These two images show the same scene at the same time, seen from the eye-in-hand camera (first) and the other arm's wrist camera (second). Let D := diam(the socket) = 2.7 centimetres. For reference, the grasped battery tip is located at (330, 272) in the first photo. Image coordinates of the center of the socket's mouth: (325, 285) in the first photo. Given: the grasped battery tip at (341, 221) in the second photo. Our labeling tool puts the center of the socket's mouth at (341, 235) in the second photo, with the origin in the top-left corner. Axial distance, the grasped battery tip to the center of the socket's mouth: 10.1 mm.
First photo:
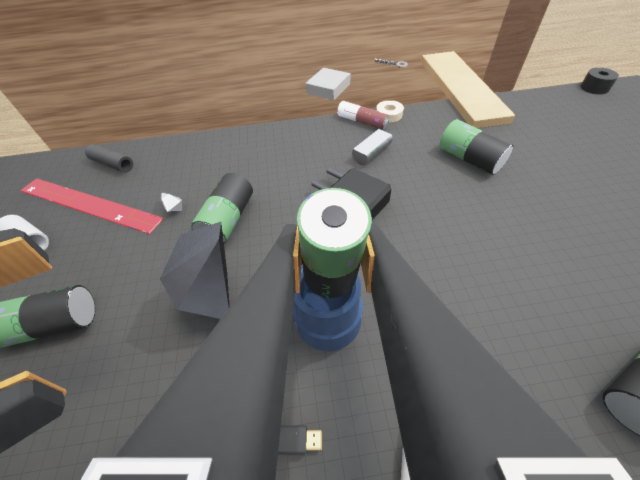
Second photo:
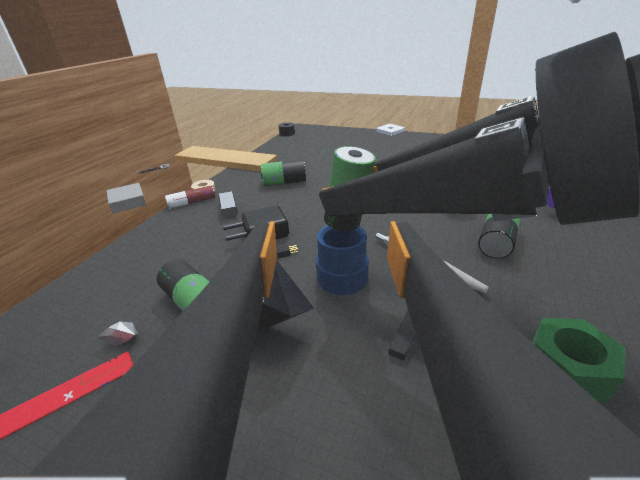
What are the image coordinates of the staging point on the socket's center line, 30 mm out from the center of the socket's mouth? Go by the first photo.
(323, 250)
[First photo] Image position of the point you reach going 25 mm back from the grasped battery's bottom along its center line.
(331, 249)
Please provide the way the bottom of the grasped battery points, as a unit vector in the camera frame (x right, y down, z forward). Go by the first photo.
[0.00, 0.47, 0.88]
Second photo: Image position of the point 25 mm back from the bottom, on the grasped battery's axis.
(348, 189)
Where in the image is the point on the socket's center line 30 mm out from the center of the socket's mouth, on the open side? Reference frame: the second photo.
(341, 197)
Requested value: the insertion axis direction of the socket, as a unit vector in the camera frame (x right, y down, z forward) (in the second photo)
[0.05, 0.83, 0.56]
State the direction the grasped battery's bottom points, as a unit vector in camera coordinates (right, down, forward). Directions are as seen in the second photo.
[-0.13, 0.80, 0.59]
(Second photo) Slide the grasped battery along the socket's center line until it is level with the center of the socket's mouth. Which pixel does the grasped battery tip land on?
(342, 233)
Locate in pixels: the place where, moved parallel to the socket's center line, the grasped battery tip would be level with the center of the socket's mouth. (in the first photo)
(330, 283)
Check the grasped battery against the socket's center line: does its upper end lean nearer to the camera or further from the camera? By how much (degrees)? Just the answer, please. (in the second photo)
2° nearer
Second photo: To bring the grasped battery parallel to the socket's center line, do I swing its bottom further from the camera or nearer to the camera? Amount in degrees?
2° nearer
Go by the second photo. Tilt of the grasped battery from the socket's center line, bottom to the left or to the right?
left
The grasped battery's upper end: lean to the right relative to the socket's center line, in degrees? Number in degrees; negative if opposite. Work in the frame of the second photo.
10
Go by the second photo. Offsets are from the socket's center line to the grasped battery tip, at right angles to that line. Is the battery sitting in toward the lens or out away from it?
out
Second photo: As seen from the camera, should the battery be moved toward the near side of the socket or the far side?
near
